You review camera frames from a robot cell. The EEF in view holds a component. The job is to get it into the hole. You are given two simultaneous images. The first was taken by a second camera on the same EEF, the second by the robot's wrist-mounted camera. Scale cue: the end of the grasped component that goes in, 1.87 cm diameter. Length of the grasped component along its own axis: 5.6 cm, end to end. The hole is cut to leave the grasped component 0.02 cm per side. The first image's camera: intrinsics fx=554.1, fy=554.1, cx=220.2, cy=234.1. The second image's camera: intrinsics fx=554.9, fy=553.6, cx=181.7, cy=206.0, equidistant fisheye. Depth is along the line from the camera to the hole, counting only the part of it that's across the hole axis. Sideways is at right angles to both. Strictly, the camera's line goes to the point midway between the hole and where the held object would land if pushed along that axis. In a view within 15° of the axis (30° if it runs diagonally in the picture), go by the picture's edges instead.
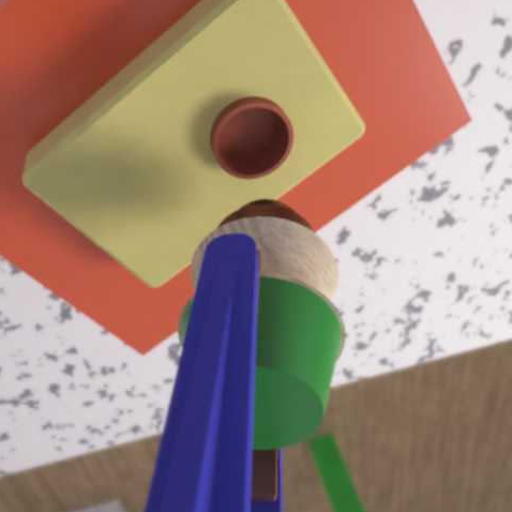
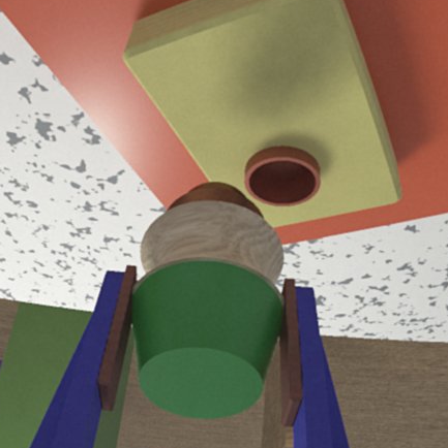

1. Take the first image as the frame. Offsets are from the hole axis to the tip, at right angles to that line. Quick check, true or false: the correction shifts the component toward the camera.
True
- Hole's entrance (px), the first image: (253, 142)
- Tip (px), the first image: (266, 227)
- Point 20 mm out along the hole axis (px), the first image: (274, 179)
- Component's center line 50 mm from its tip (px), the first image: (257, 382)
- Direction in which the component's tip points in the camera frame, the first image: [0.10, -0.59, 0.80]
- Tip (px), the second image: (215, 209)
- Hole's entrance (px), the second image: (282, 183)
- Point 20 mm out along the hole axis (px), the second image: (281, 242)
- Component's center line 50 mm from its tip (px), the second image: (202, 360)
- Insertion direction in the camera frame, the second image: [0.12, -0.79, 0.60]
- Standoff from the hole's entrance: 13 mm
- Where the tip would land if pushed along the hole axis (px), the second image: (219, 171)
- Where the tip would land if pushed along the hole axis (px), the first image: (253, 201)
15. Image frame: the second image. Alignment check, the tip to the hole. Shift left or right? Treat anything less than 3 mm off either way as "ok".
Right
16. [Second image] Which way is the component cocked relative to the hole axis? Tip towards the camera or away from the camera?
Away
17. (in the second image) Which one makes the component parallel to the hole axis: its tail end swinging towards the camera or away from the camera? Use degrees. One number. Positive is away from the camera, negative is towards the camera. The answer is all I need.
16
